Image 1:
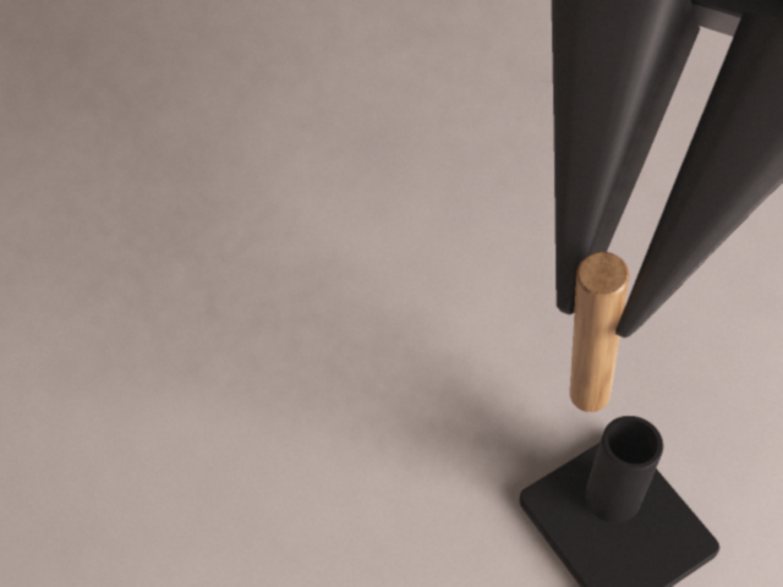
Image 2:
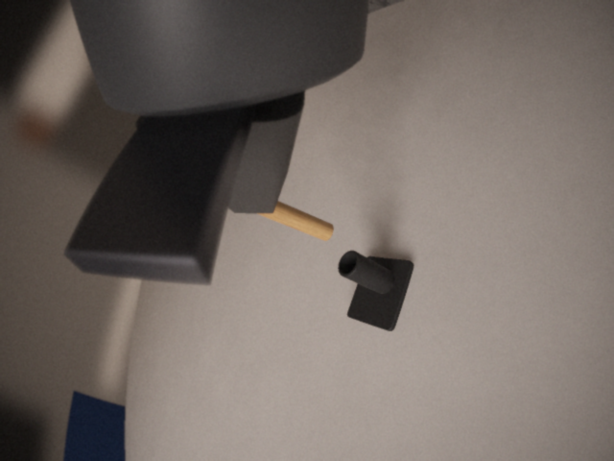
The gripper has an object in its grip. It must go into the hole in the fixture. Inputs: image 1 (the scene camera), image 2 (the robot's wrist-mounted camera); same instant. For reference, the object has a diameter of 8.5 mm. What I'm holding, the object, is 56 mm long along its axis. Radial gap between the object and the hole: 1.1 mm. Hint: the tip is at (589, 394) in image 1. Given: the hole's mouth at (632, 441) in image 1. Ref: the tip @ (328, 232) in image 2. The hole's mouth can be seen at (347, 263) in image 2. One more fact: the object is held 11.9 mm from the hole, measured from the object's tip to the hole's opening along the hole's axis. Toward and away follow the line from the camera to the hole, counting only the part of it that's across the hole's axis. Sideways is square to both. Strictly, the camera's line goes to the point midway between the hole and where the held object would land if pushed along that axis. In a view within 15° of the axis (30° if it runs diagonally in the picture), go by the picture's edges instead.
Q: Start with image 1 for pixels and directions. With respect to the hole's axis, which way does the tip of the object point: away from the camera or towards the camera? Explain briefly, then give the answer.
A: If it were straight, the object would be seen about 30° from end-on
It's seen about 21° from end-on
Its back end leans 30 - 21 = 9° towards the camera, so its tip points away from the camera
Answer: Away
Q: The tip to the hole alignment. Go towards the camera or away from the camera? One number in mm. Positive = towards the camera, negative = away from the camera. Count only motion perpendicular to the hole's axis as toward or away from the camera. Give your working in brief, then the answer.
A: Image 1: tip at (589, 394), hole at (632, 441)
Image 2: tip at (328, 232), hole at (347, 263)
Let g be the gap along the axis, d the offset away from image 1's camera, and s the offset to the right in image 1
s ≈ -11.6 mm
In image 1 it looks 6.2 mm out along the axis: 0.48 g + 0.88 d + 0.04 s = 6.2
In image 2 it looks 14.2 mm out along the axis: 0.74 g - 0.44 d - 0.51 s = 14.2
Solving: g = 11.9 mm, d = 1.1 mm
Answer: 1.1
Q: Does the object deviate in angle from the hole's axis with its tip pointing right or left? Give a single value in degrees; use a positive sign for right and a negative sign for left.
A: 2
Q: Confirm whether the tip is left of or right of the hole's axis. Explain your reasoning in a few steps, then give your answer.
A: Tip at (589, 394), hole at (632, 441)
Gap along the axis ≈ 11.9 mm
Pushed straight in, it lands at (582, 420)
Its miss has a component of 54.2 px left
Scale that way ≈ 4.66 px/mm
Offset = 54.2 / 4.66 = 11.6 mm
Answer: Left
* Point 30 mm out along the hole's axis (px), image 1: (658, 372)
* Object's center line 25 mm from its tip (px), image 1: (594, 347)
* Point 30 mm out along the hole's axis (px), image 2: (298, 237)
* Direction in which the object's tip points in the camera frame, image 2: [0.85, 0.34, 0.40]
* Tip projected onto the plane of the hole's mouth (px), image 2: (346, 242)
